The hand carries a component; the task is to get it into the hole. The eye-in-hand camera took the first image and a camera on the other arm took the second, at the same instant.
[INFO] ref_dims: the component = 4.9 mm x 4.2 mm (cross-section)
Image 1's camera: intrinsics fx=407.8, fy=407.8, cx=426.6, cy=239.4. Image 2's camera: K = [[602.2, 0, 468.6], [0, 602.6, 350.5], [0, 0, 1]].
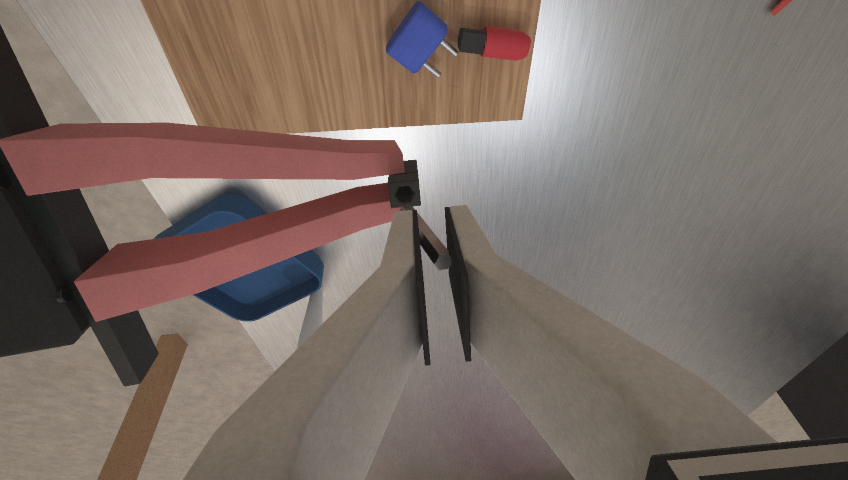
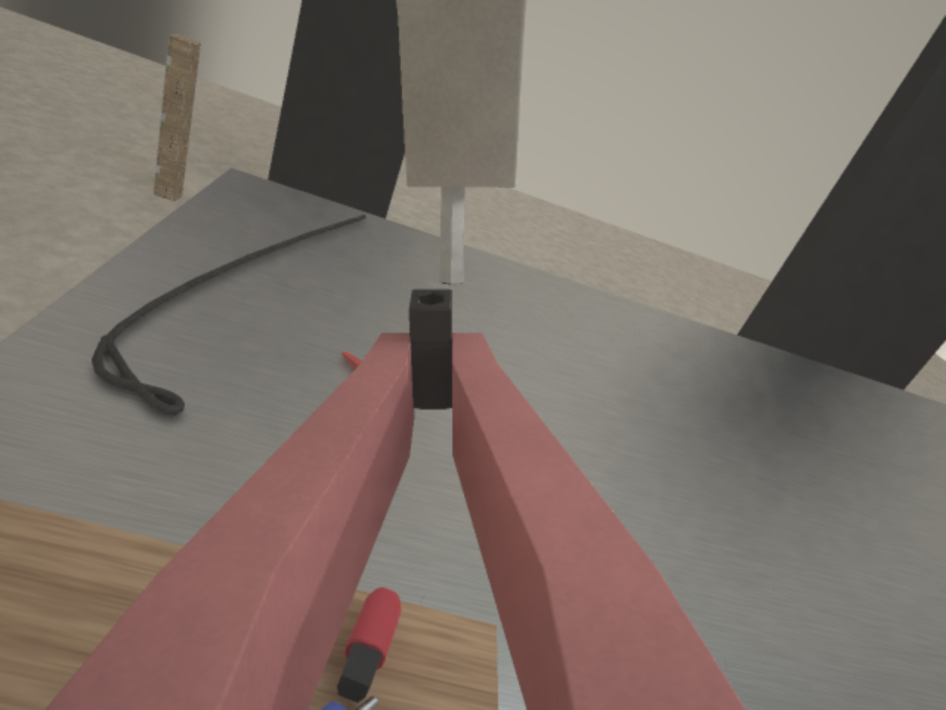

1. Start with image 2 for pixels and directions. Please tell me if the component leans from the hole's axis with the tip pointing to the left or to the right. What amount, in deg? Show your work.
Tip at [451, 282]
10 mm back along its center line: [452, 228]
If it were straight, that would be at [451, 231]
The difference has a component of 1.6 px to the right
At about 5.49 px/mm, that's 1.6 / 5.49 = 0.3 mm
Its back end leans asin(0.3 / 10) = 2° that way, so its tip points to the left
Final answer: Left, 2 deg
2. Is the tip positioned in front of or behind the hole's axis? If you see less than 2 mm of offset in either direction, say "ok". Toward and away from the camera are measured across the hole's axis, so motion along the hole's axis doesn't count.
ok
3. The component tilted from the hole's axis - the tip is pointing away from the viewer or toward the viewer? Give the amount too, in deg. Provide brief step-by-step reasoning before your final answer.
If it were straight, the component would be seen about 66° from end-on
It's seen about 81° from end-on
Its back end leans 81 - 66 = 15° away from the viewer, so its tip points toward the viewer
Final answer: Toward, 15 deg
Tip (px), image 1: [406, 211]
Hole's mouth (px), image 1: [404, 194]
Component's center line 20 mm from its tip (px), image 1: [428, 240]
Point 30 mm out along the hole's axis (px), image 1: [404, 239]
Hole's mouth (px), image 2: [431, 298]
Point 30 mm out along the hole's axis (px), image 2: [426, 133]
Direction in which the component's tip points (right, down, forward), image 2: [-0.03, 0.96, 0.27]
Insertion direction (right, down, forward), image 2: [-0.01, 0.86, 0.51]
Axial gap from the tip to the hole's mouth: 3.1 mm
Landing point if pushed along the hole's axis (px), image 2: [451, 297]
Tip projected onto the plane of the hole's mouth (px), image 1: [406, 207]
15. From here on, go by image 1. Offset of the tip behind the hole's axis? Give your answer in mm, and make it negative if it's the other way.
3.9
